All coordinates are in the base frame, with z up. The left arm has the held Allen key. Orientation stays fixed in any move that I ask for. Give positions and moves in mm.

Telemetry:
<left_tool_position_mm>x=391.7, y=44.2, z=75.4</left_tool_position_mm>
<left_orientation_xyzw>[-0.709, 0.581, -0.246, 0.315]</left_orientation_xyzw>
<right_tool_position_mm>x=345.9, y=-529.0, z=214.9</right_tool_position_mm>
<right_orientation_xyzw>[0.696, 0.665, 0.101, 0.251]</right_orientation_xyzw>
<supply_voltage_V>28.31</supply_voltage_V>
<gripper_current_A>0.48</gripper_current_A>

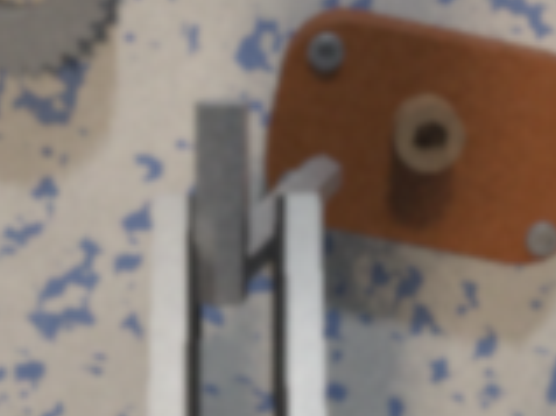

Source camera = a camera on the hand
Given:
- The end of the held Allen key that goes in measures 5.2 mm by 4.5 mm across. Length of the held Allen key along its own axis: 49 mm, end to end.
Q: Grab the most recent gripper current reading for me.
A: 0.48 A
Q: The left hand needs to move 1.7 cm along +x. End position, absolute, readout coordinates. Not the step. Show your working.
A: Now at x=391.7, y=44.2, z=75.4
Move by x=17.0, y=0.0, z=0.0
x: 391.7 + 17.0 = 408.7
y: 44.2 + 0.0 = 44.2
z: 75.4 + 0.0 = 75.4
Final answer: x=408.7, y=44.2, z=75.4
